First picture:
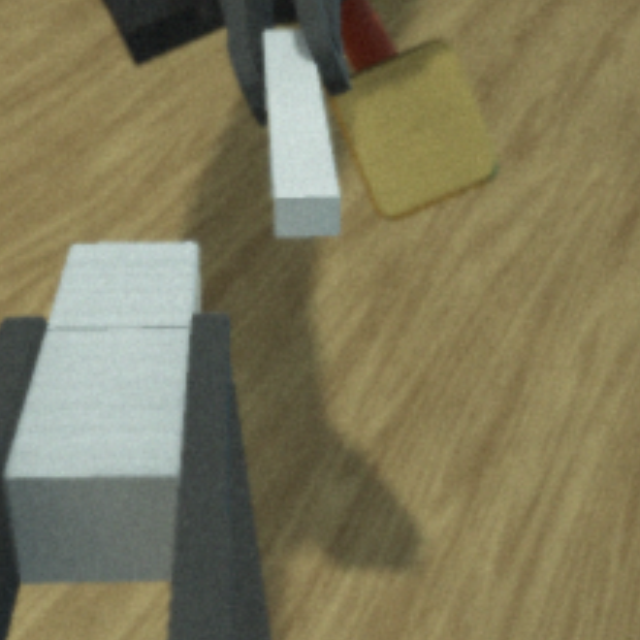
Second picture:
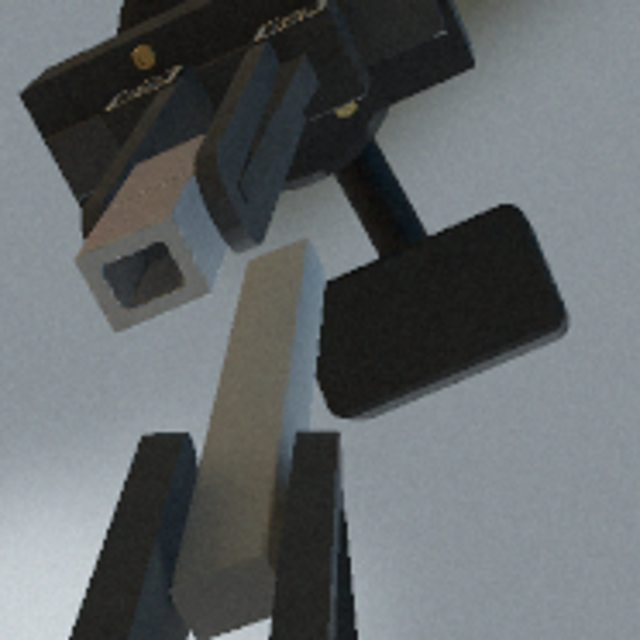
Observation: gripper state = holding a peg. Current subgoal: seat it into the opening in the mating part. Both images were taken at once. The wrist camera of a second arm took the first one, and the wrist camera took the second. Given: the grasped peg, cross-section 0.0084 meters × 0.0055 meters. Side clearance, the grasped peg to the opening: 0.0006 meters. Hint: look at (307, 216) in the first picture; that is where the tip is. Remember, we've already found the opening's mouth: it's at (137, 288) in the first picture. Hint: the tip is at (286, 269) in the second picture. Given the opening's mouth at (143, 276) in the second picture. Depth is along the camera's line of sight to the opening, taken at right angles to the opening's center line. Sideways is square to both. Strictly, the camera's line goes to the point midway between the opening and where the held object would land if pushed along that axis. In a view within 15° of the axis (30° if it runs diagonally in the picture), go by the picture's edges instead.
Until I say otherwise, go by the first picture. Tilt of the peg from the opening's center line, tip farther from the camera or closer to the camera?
farther

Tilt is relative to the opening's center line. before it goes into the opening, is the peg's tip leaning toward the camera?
no

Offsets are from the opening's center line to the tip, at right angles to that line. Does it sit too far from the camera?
No.

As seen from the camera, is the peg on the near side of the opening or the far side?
near

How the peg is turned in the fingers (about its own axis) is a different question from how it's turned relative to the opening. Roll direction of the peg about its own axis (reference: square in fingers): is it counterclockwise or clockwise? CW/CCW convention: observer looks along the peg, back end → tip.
counterclockwise

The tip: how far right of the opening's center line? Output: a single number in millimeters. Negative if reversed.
20.6

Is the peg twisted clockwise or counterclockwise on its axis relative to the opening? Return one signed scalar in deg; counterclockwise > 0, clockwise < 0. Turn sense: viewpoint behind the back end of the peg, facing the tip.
-1
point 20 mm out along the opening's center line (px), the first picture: (148, 221)
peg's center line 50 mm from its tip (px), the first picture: (291, 84)
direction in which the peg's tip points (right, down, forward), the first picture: [0.02, 0.50, -0.86]
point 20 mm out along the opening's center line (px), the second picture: (115, 332)
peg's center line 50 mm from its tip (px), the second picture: (252, 471)
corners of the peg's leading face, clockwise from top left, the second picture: (245, 262), (308, 236), (327, 276), (264, 301)
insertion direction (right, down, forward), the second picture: [0.02, -0.43, 0.90]
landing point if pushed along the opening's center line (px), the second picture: (294, 234)
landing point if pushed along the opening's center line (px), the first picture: (313, 263)

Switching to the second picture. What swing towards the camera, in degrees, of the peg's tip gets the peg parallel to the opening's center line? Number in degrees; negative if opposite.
-2

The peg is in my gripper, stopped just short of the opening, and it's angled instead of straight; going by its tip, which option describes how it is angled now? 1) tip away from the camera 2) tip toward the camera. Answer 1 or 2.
2
